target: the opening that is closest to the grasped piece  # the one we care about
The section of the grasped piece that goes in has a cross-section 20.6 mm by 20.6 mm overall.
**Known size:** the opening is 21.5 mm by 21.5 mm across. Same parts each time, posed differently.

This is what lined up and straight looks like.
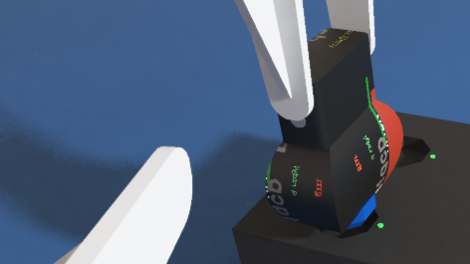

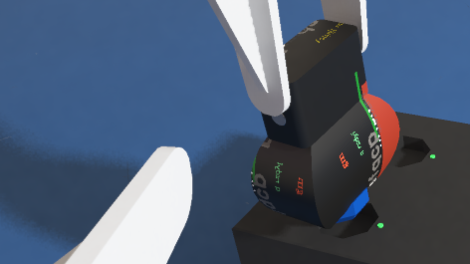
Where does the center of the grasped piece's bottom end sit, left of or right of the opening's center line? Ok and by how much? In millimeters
Left, 1.8 mm

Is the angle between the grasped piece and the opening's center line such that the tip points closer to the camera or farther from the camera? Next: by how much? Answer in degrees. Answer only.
Farther, 3 degrees
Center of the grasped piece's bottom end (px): (339, 207)
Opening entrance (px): (346, 218)
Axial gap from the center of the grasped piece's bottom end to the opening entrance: 5.3 mm

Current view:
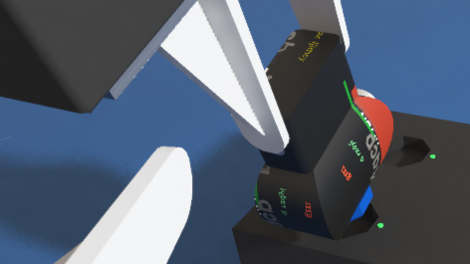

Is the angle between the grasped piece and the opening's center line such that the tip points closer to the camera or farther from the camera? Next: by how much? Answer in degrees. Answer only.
Farther, 14 degrees
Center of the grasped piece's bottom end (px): (344, 205)
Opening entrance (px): (346, 218)
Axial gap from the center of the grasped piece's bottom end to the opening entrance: 7.6 mm

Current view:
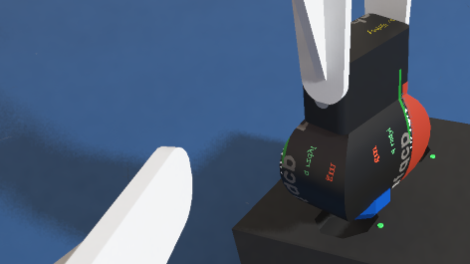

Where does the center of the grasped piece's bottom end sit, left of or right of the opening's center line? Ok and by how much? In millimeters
Right, 4.9 mm
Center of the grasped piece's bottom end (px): (358, 205)
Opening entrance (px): (346, 218)
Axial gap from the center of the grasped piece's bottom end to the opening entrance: 7.0 mm
